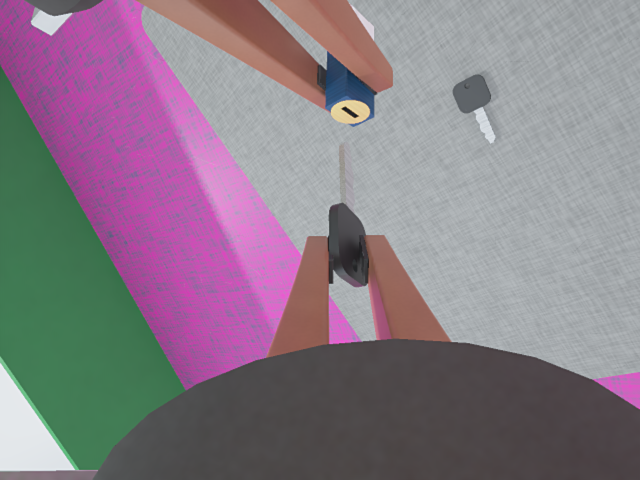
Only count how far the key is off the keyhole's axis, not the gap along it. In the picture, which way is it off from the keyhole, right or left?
left
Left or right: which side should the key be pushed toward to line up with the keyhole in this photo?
right
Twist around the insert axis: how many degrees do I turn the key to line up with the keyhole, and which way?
17°, counterclockwise
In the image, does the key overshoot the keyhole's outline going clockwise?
Yes.
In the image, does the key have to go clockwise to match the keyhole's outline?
No.
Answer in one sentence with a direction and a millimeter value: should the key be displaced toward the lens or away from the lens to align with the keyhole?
It should be displaced 2.9 mm toward the lens.
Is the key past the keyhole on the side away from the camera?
Yes
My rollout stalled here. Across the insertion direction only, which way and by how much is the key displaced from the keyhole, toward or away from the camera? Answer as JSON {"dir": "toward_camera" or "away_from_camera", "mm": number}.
{"dir": "away_from_camera", "mm": 2.9}
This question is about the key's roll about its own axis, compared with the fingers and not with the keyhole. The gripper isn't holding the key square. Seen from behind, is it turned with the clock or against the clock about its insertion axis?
It's turned against the clock.
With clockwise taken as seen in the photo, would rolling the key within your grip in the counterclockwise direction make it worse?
Yes
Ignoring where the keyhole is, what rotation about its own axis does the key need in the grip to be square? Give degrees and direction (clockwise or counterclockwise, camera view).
26° clockwise
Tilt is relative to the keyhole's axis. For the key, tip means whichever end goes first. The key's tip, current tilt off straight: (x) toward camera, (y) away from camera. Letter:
y
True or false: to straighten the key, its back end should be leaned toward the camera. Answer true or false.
false
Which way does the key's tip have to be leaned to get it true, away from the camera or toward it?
Toward
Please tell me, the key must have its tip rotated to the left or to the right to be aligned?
To the right.
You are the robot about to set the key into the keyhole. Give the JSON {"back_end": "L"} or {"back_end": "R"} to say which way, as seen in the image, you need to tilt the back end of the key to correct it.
{"back_end": "L"}
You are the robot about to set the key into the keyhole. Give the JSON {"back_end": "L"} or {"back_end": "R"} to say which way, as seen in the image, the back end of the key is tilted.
{"back_end": "R"}
